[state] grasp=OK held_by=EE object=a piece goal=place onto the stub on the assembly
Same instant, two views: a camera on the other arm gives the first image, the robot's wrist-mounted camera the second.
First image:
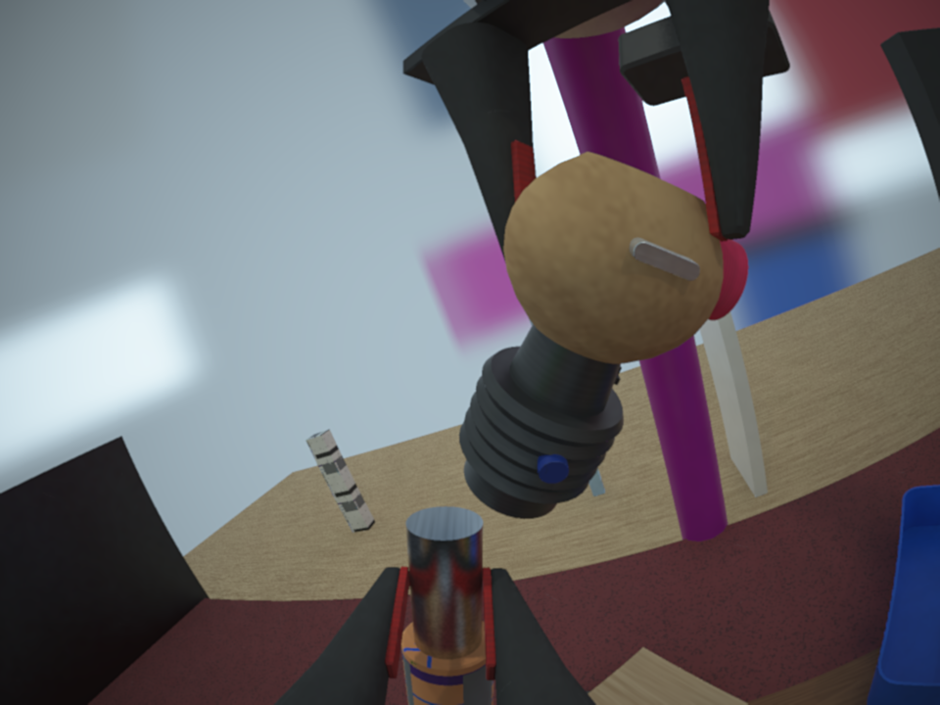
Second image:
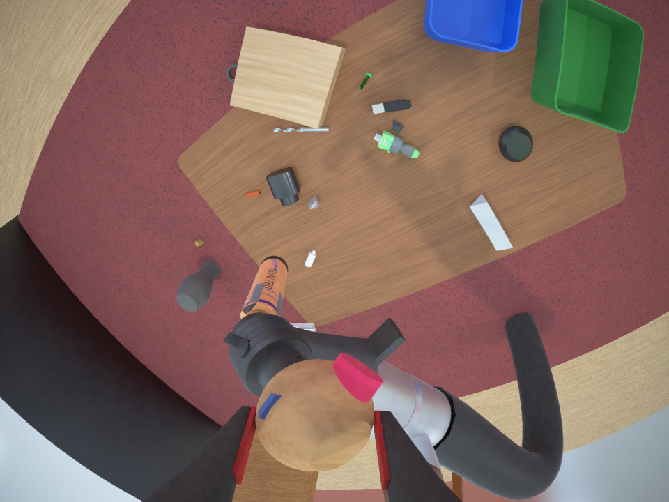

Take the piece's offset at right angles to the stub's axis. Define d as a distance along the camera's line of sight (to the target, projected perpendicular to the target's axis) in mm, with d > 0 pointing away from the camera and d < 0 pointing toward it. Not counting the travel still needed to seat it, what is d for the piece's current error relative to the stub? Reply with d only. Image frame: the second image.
-17.4
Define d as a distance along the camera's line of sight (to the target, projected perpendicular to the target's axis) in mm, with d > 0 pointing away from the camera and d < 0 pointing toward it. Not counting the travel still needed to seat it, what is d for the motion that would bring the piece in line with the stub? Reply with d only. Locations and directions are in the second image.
17.4
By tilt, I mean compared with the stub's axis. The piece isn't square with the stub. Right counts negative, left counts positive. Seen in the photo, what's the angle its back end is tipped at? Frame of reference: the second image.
-28°
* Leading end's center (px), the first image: (512, 481)
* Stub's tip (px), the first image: (444, 522)
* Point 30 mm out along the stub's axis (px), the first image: (441, 394)
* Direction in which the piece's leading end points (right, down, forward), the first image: [-0.29, 0.84, 0.45]
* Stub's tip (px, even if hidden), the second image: (249, 354)
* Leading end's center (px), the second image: (255, 335)
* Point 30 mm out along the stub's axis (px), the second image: (239, 392)
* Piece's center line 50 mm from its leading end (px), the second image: (305, 403)
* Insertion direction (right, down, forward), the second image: [-0.08, -0.28, 0.96]
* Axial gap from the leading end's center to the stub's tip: 7.5 mm
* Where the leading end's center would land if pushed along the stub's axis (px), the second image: (257, 327)
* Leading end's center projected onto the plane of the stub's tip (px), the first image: (511, 509)
